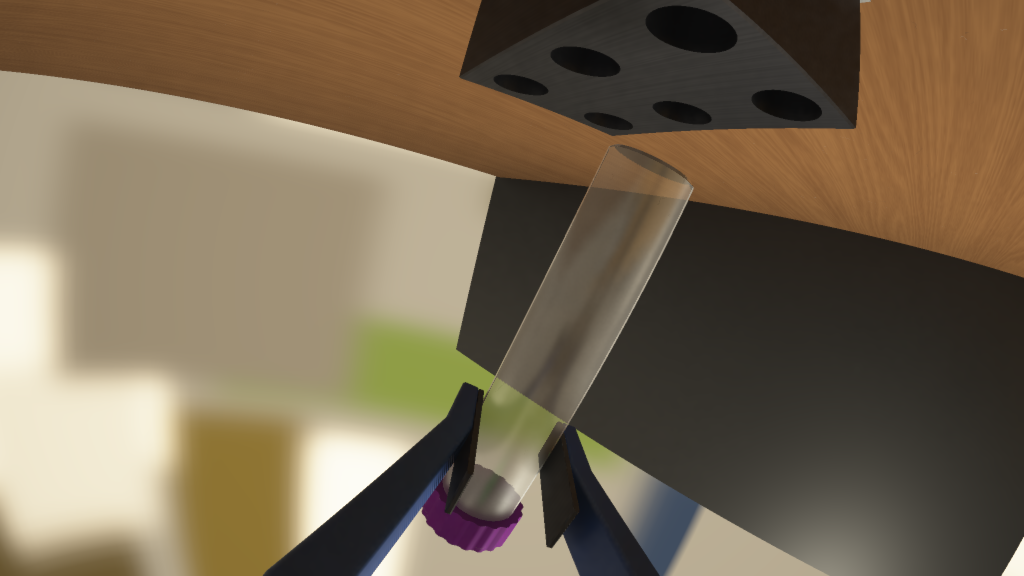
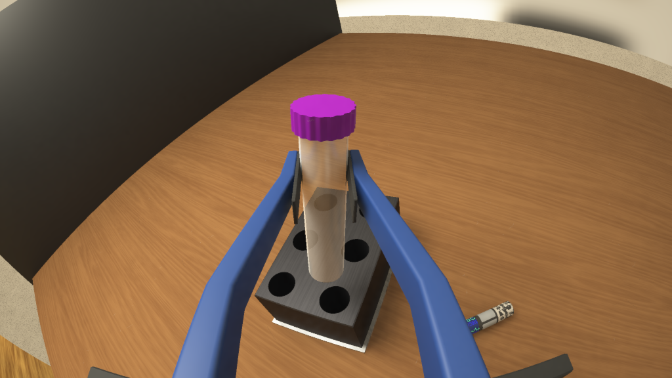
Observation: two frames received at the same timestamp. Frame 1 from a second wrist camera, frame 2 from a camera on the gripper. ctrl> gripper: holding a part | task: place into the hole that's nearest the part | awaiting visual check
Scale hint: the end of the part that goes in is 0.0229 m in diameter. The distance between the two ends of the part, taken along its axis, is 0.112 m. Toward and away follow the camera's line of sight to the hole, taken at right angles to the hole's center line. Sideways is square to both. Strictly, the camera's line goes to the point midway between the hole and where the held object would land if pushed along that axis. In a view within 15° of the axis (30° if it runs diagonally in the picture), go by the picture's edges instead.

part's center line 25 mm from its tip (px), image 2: [325, 244]
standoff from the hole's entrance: 36 mm
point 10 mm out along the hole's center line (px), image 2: [331, 293]
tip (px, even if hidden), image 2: [326, 269]
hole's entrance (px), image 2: [334, 299]
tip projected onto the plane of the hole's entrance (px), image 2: [336, 293]
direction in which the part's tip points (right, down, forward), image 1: [0.43, -0.88, -0.20]
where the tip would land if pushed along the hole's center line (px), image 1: [677, 34]
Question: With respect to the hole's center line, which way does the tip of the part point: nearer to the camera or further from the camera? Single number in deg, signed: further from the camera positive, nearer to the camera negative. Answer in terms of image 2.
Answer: -1
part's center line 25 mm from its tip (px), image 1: [607, 256]
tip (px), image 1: [652, 164]
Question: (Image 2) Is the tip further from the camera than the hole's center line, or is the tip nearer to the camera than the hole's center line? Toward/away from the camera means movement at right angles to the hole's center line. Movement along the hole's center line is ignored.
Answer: further
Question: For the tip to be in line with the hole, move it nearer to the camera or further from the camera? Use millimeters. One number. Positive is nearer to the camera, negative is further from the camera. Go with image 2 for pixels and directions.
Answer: 4
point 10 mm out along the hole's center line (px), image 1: [685, 64]
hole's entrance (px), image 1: [691, 30]
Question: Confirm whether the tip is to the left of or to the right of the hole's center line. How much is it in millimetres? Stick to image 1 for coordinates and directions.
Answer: 3 mm left
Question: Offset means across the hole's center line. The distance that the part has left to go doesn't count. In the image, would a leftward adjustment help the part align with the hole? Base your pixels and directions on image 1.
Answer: No
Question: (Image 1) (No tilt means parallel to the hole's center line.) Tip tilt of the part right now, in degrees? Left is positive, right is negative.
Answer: -13°
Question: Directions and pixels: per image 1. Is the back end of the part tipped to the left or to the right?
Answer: left
